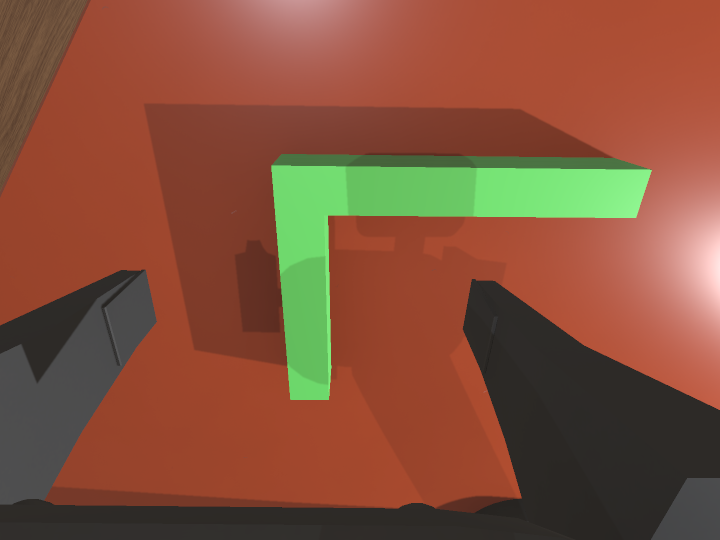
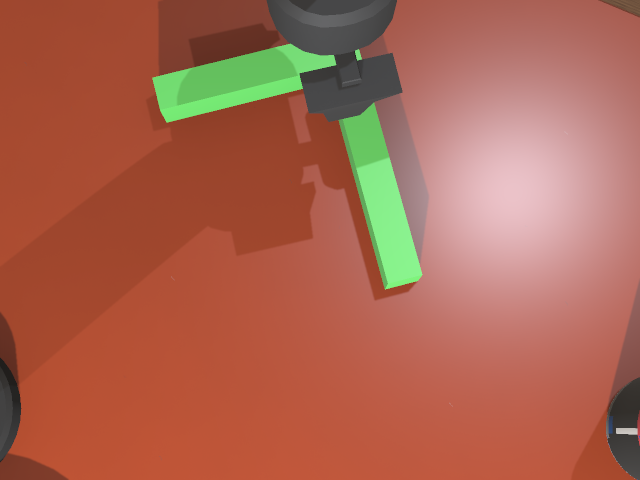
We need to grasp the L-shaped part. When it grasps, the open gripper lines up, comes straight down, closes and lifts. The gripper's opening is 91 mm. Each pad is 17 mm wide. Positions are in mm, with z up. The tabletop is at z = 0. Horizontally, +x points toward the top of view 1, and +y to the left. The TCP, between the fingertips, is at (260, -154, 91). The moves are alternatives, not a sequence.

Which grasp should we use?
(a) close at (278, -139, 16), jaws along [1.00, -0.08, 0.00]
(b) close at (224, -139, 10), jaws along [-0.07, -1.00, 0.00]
(b)
